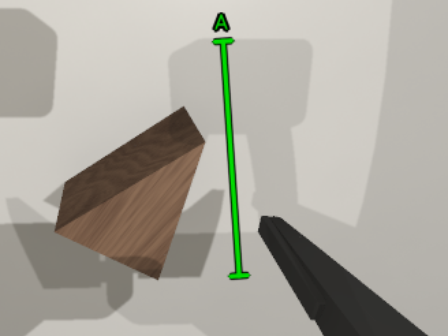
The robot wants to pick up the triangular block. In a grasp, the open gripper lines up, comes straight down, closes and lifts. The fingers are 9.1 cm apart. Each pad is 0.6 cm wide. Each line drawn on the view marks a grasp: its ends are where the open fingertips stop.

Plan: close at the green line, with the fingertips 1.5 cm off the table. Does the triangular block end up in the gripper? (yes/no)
no
